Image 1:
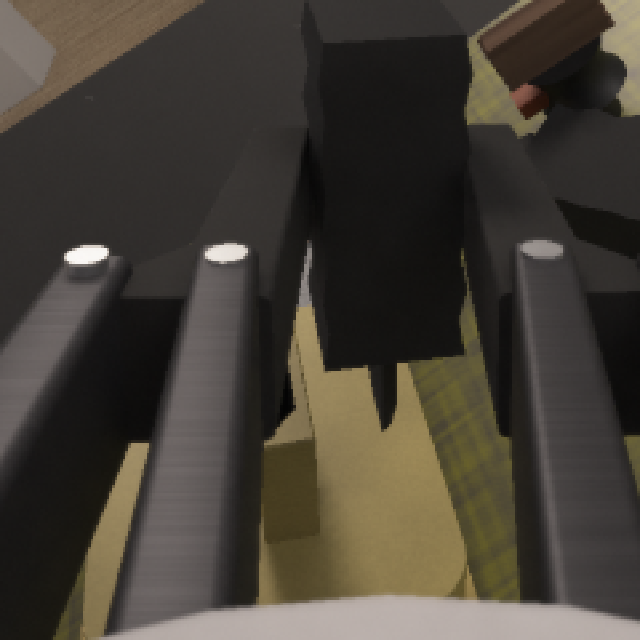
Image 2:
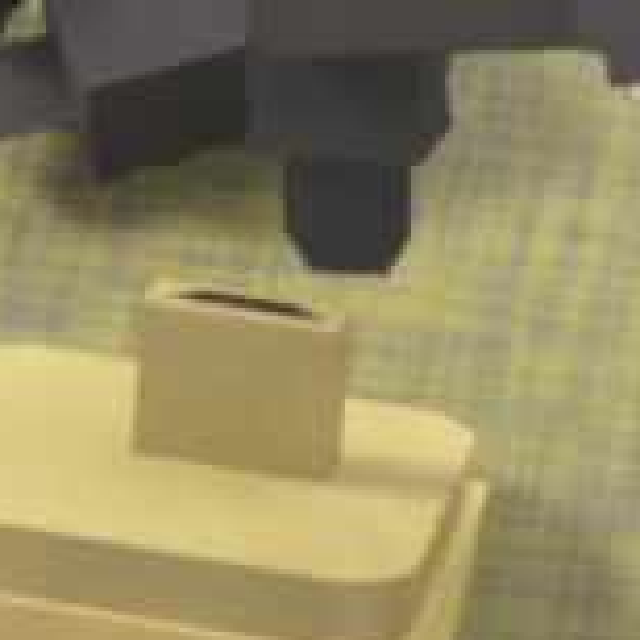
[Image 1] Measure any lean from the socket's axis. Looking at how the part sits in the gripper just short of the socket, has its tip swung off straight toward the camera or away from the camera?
Its tip has swung 6° toward the camera.

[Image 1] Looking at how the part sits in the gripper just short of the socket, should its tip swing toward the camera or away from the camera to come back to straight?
Its tip should swing 6° away from the camera.

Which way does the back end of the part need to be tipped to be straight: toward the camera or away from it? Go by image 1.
The back end needs to be tipped toward the camera.

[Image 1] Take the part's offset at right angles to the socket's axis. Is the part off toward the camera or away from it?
toward

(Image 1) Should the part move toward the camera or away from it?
away

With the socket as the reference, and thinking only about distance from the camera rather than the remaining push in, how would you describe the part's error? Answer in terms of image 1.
Closer to the camera than the target

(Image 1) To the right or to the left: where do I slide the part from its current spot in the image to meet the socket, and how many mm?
To the left, 18.0 mm

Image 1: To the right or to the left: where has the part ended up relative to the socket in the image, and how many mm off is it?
To the right, 18.0 mm
